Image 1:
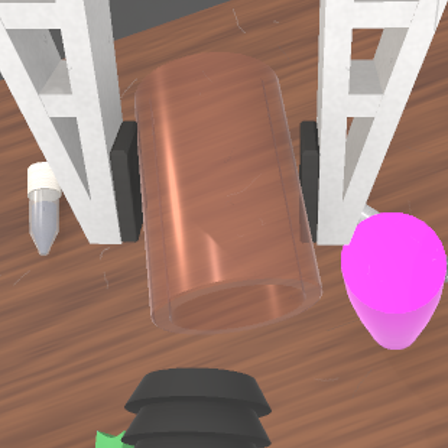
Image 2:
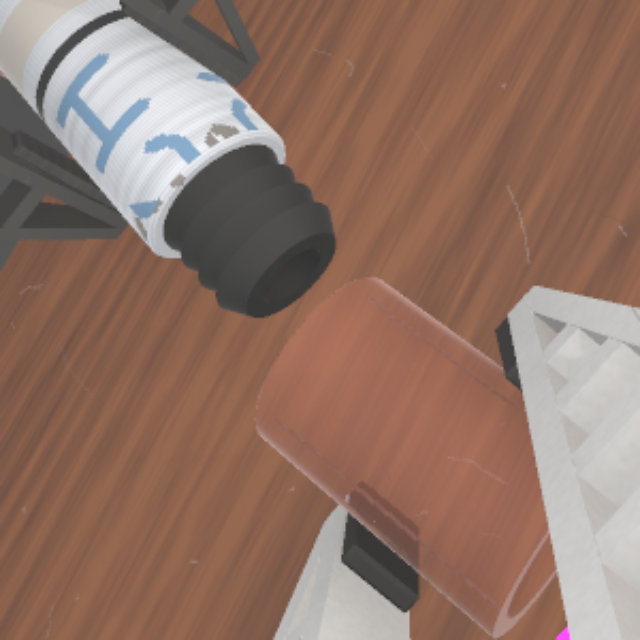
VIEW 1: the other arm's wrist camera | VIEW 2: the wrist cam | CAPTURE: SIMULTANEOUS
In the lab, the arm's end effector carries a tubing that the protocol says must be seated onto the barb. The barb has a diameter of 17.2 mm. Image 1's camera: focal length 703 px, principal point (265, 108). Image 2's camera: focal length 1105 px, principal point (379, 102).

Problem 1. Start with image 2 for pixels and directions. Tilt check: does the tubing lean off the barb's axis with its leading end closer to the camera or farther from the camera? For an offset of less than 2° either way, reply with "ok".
Farther
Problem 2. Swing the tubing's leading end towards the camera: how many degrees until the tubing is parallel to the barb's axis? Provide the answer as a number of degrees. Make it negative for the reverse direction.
4
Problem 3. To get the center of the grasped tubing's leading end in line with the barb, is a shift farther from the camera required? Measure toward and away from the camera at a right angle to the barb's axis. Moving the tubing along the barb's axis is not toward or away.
No
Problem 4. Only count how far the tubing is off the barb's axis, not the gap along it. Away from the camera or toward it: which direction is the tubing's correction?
Toward the camera.
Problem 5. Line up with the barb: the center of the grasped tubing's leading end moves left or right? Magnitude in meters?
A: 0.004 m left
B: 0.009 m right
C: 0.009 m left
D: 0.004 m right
D
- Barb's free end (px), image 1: (200, 380)
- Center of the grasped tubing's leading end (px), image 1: (238, 308)
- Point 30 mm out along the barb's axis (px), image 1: (213, 159)
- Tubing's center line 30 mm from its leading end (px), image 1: (210, 112)
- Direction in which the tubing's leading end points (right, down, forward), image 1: [0.16, 0.84, -0.52]
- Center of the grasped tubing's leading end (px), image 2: (322, 357)
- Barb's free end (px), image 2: (292, 276)
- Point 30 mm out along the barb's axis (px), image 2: (469, 470)
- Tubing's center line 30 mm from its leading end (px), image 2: (535, 525)
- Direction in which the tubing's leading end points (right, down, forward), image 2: [-0.75, -0.47, 0.46]
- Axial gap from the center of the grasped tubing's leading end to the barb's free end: 0.009 m
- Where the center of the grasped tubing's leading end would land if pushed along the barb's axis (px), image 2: (274, 303)
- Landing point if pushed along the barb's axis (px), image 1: (235, 382)
